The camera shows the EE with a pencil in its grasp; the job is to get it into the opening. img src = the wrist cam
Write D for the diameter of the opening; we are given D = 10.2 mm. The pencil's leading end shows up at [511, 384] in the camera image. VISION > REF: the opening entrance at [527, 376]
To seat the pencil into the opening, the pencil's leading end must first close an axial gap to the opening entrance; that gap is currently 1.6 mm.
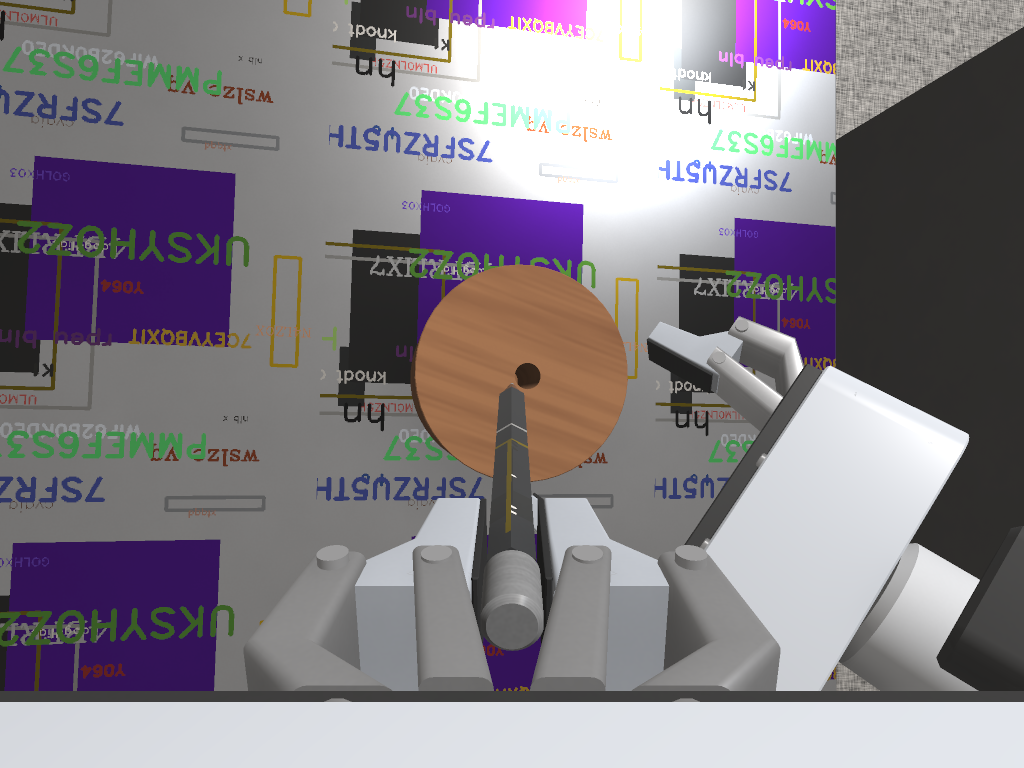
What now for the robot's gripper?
Swing the pencil's tail end 11° to the right and 16° toward the top of the picture, pivoting on its leading end. Move the pencil 6.5 mm to the right and 3.2 mm toward the top of the picture. Then guide it straight in.
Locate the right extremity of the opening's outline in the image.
[540, 376]
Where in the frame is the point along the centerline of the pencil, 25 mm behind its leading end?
[511, 401]
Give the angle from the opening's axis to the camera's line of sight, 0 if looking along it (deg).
13
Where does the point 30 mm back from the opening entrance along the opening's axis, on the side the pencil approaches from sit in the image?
[546, 371]
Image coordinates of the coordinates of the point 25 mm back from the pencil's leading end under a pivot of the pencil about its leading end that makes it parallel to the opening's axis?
[525, 381]
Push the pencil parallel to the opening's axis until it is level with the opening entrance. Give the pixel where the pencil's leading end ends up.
[511, 384]
